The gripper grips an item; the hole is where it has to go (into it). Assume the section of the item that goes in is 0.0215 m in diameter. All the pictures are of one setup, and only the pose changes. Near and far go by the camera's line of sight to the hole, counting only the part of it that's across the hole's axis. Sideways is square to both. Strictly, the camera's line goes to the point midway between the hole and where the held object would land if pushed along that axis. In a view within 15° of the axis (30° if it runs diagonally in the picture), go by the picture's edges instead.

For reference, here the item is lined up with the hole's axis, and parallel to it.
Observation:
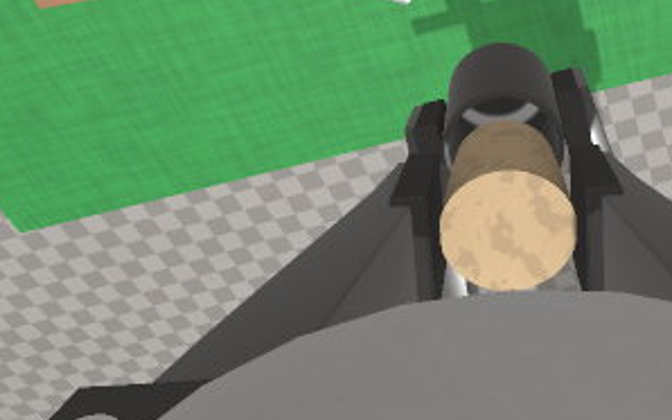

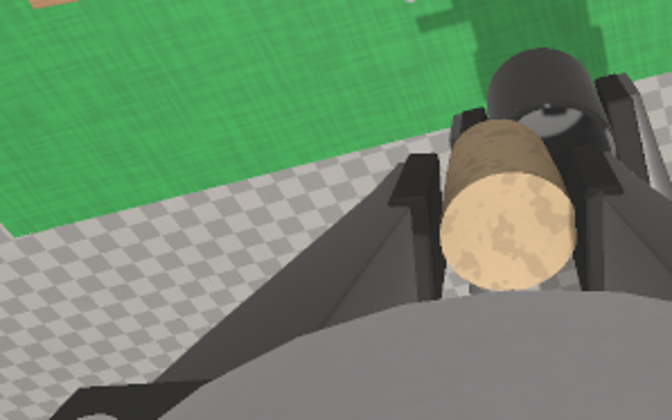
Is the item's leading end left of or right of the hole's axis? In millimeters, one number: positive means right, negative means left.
-10.8
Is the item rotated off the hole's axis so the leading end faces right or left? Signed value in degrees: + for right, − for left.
-1.8

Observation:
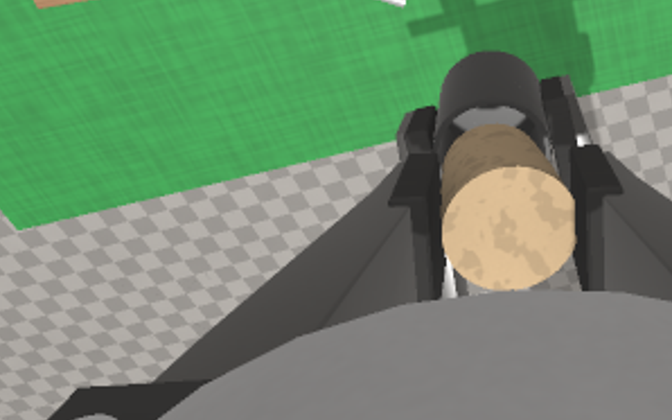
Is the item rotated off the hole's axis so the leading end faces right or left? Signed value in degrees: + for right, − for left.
-6.5

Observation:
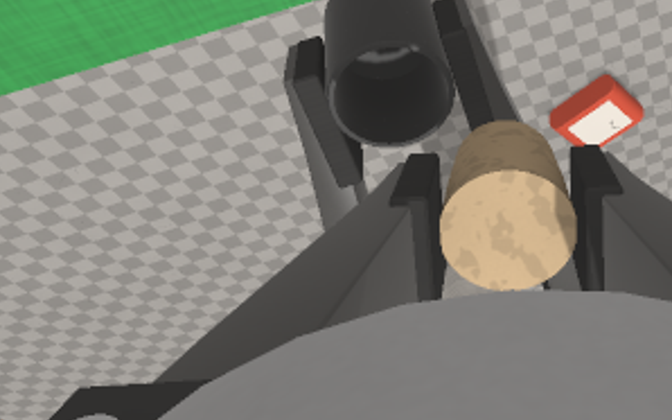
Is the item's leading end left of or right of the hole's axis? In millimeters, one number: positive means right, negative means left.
+18.1
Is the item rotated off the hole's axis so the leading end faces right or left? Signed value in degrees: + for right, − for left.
+7.5

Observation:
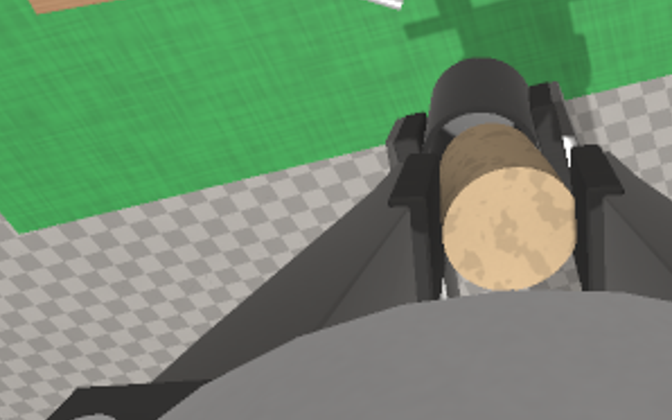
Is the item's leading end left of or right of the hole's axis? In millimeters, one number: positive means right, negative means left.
+1.8
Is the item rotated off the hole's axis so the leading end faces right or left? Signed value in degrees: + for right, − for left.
-8.2

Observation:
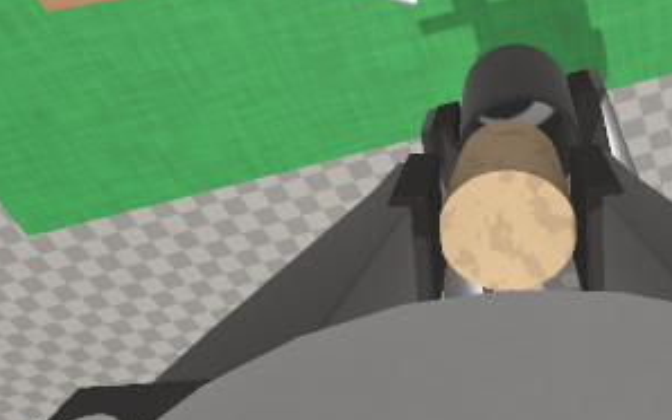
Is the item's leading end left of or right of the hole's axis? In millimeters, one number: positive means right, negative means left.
-2.6
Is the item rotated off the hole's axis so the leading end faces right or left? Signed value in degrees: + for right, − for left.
+2.0

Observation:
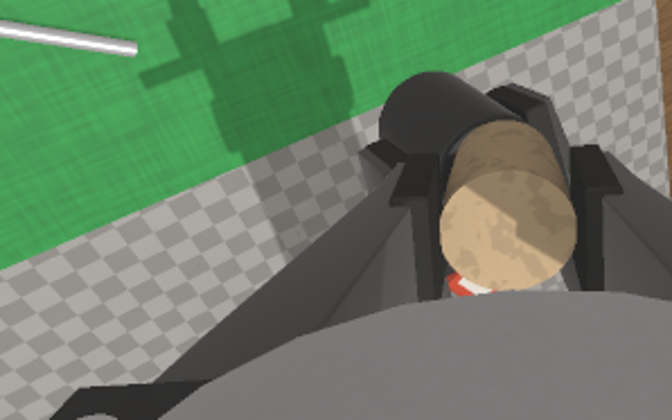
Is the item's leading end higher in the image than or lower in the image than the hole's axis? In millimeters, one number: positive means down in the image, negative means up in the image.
-2.6
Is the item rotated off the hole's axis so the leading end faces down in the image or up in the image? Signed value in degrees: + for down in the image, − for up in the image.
-19.6

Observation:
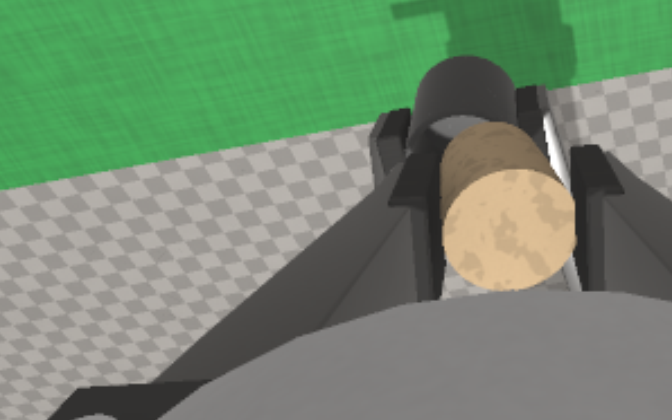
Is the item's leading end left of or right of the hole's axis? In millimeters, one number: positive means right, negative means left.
+5.3
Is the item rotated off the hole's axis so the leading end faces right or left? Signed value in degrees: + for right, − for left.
-7.6
